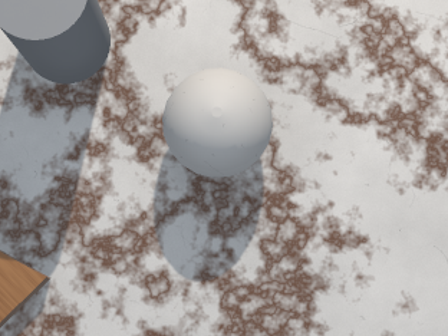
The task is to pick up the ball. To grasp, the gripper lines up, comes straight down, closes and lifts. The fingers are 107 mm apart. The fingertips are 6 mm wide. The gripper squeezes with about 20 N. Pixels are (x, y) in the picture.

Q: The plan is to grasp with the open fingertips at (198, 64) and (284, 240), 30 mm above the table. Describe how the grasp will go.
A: It's held firmly, and lifts cleanly.
